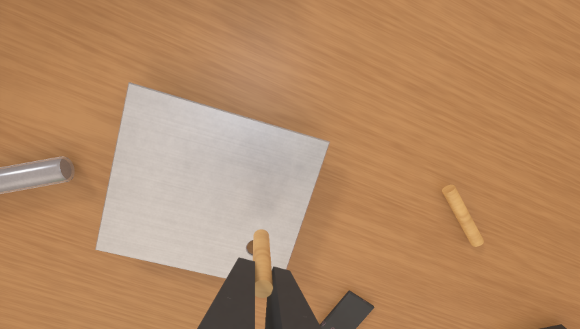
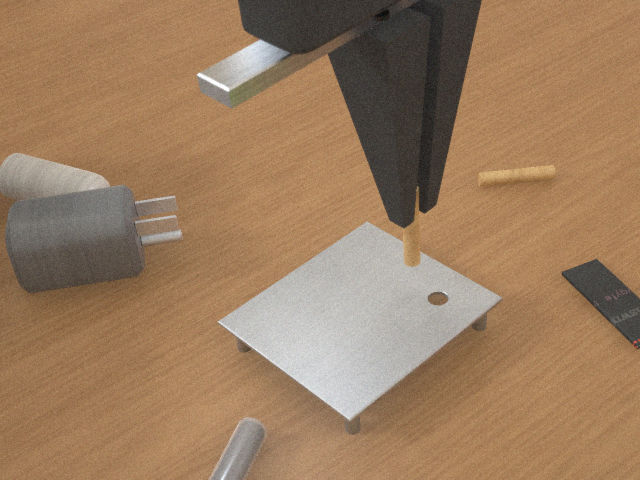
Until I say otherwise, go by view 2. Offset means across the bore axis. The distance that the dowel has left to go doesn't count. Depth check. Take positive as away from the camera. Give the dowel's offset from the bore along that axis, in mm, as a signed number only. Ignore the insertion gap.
+6.7
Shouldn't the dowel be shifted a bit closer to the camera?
Yes
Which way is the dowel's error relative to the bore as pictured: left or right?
Left
